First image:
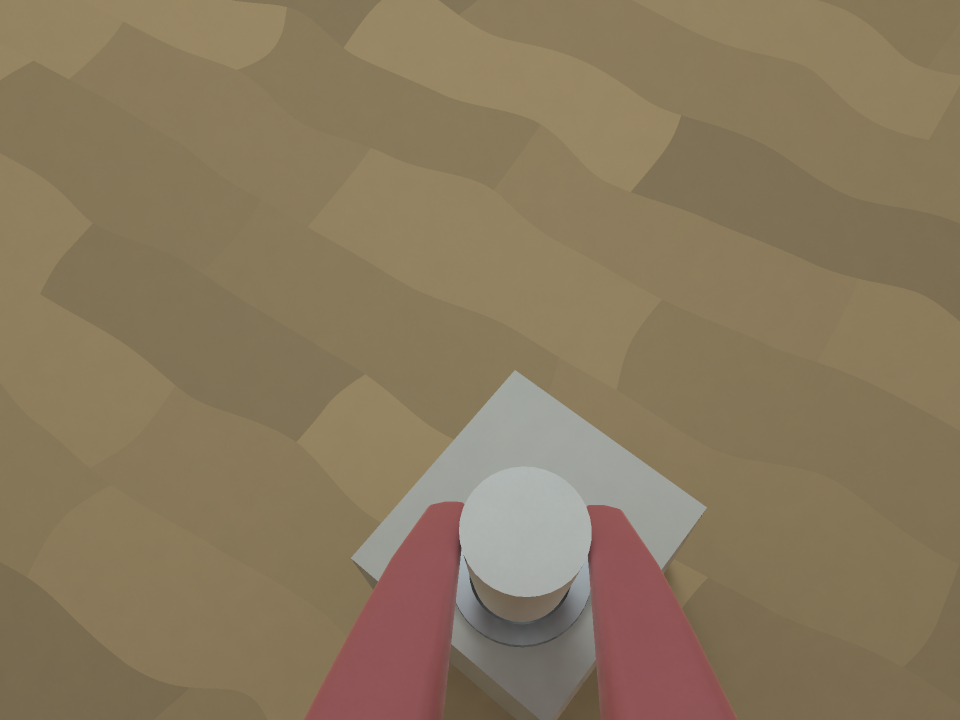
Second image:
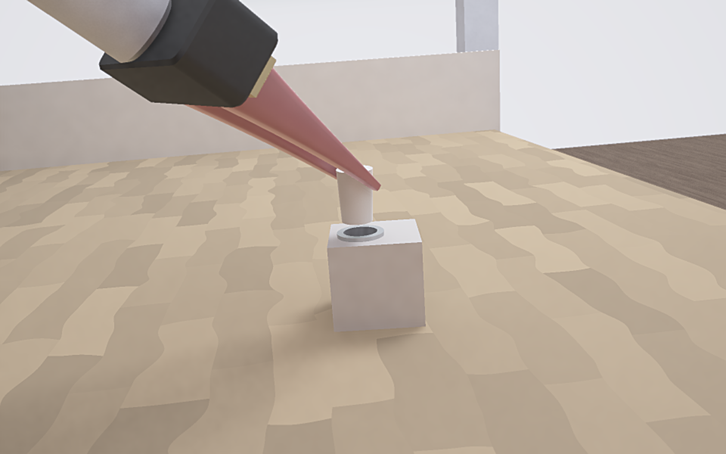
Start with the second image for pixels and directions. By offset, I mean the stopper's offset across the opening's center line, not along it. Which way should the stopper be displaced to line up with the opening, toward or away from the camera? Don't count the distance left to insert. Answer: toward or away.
away
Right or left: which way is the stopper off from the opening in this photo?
It's off to the left.
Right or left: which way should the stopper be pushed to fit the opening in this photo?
It should be pushed to the right.
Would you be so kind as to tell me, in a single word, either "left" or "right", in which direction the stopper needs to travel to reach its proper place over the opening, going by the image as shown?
right
